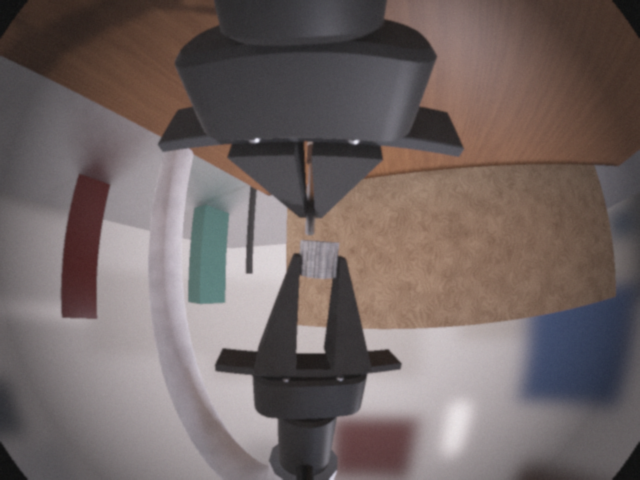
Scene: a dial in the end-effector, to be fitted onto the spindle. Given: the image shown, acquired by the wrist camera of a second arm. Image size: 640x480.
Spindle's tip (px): [309, 235]
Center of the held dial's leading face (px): [319, 241]
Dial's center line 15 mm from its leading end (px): [318, 266]
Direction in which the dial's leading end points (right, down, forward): [0.07, -1.00, -0.03]
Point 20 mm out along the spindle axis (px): [308, 267]
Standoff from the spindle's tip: 4.7 mm
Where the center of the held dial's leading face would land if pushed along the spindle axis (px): [320, 233]
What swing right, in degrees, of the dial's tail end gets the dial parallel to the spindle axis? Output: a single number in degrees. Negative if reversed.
+1.9
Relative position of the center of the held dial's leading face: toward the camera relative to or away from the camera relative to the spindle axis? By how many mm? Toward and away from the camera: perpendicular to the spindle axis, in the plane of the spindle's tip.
Hard to tell from this view: probably between 13.0 mm toward and 0.0 mm. I'd look again from closer, or from another side.
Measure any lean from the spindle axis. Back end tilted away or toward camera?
away
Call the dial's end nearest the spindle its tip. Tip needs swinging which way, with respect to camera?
Away from the camera.
